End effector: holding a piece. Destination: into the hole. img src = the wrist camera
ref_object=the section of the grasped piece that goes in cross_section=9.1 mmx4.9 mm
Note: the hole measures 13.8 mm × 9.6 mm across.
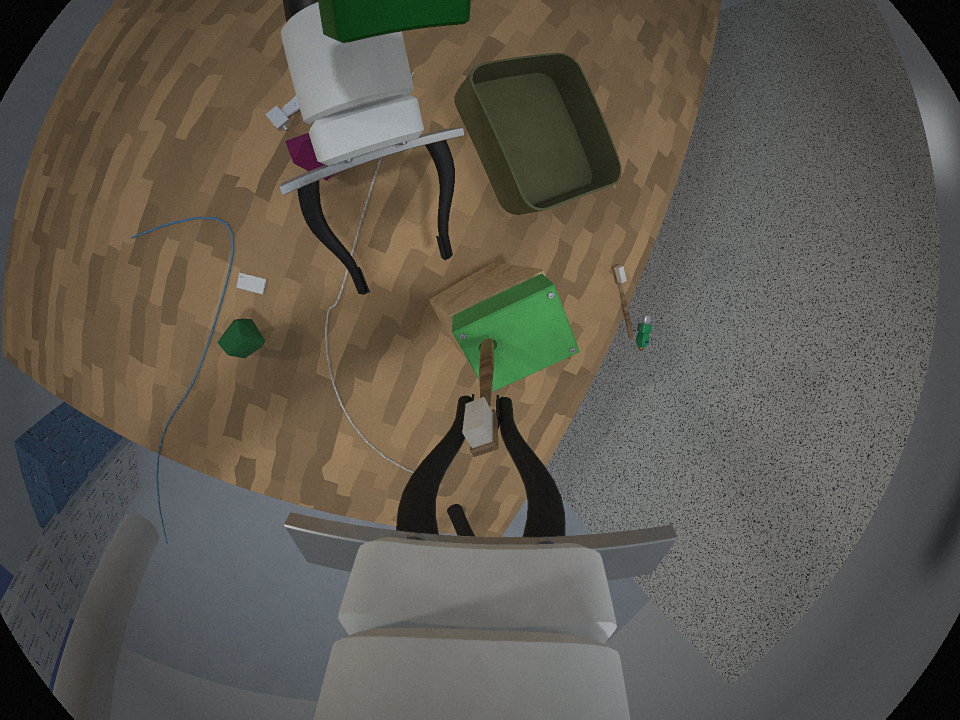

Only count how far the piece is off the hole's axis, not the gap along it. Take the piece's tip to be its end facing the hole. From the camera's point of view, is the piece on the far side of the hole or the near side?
The near side
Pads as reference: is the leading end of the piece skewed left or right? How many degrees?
0°
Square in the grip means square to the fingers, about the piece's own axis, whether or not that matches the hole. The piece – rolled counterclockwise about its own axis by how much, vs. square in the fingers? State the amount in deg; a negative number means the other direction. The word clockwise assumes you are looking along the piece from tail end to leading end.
26
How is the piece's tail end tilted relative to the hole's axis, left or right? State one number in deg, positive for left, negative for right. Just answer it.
5
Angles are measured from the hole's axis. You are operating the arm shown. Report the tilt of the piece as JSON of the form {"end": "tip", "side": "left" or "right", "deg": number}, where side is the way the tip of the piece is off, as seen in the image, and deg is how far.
{"end": "tip", "side": "right", "deg": 5}
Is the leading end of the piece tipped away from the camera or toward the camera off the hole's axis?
Away
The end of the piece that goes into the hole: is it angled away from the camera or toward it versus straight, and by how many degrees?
Away from the camera, 2°
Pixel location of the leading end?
(487, 340)
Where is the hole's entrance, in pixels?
(487, 346)
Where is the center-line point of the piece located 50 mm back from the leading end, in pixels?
(486, 374)
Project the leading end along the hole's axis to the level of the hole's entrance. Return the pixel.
(486, 337)
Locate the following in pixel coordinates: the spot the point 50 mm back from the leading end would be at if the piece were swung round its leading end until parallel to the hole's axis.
(495, 375)
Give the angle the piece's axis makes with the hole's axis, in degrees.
6°
